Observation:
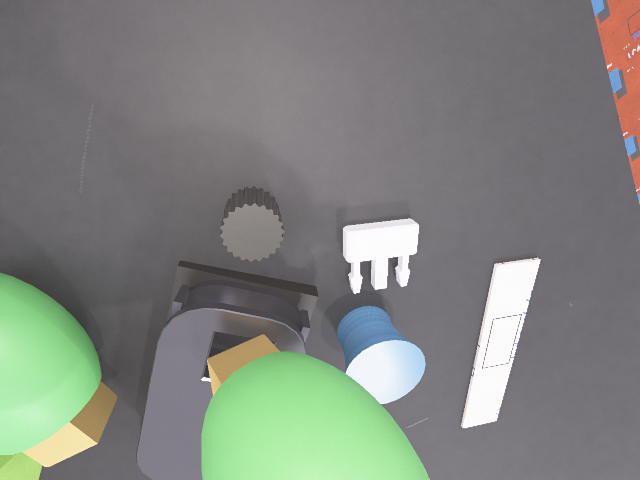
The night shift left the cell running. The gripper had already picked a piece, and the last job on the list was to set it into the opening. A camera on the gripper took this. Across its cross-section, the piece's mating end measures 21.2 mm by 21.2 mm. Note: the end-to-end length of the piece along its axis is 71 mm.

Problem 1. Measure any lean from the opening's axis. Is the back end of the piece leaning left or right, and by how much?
Right, 30°
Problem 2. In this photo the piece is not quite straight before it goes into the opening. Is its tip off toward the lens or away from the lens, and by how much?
Away from the lens, 7°
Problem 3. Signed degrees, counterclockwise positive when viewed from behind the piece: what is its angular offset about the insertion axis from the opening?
+19
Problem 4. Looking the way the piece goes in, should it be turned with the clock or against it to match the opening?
With it
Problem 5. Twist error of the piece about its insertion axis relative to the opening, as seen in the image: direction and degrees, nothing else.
counterclockwise 19°
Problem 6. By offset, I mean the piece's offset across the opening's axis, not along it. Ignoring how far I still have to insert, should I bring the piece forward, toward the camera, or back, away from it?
I should bring it back.
